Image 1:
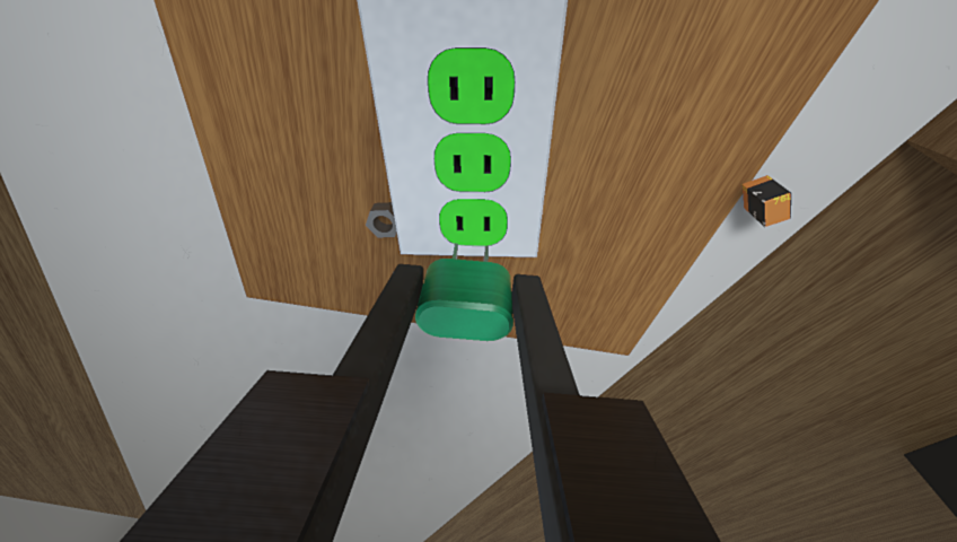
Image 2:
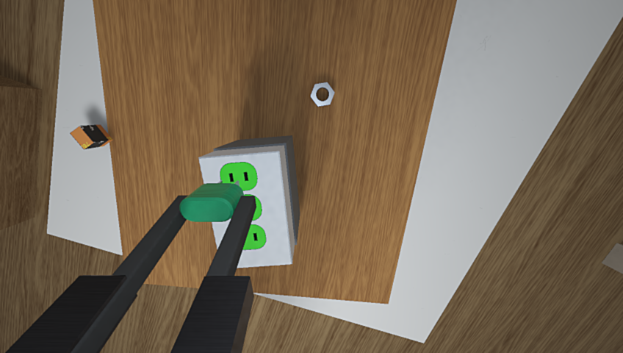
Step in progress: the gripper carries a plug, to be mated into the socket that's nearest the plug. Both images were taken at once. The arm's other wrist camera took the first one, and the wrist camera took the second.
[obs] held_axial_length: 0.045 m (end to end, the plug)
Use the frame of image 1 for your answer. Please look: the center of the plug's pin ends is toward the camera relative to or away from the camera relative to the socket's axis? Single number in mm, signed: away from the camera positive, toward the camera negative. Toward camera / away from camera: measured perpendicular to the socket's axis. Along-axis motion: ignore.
0.1
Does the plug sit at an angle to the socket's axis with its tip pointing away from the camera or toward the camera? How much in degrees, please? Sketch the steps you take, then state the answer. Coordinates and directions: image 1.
If it were straight, the plug would be seen about 36° from end-on
It's seen about 32° from end-on
Its tail end leans 36 - 32 = 4° toward the camera, so its tip points away from the camera
So: away, 4°
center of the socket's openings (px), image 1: [473, 223]
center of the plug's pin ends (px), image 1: [471, 250]
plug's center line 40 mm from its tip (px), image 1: [465, 313]
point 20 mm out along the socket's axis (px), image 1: [470, 248]
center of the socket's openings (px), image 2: [238, 177]
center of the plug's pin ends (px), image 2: [230, 184]
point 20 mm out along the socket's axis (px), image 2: [231, 183]
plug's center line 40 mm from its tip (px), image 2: [208, 207]
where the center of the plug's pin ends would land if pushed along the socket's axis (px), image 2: [238, 176]
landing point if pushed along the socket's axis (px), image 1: [473, 223]
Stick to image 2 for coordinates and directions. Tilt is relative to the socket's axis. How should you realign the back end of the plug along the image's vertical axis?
Tilt it up
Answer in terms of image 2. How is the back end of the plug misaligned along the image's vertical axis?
Tilted down
